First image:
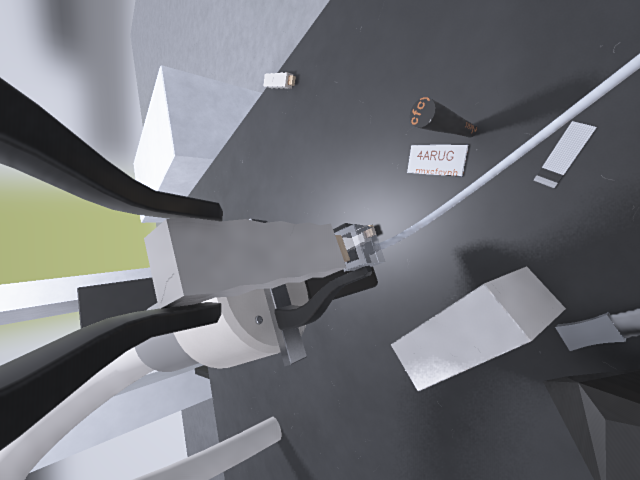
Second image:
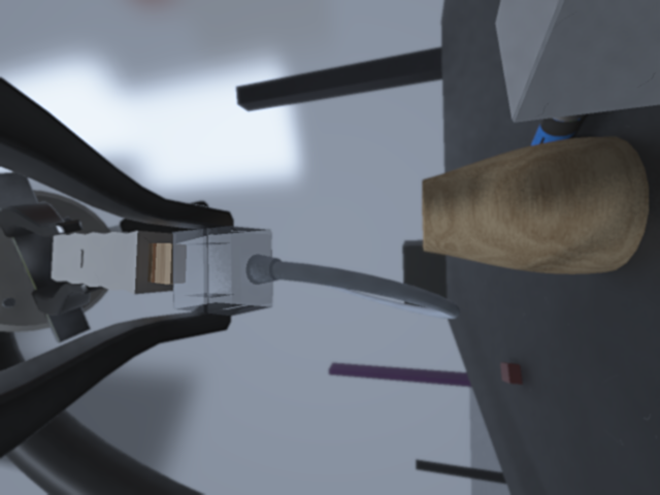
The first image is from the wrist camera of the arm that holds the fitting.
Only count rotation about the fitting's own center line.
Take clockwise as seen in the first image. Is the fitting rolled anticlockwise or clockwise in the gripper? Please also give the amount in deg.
19.1 degrees anticlockwise
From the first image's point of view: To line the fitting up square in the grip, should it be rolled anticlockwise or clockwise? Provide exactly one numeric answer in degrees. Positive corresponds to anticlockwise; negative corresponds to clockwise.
-19.1
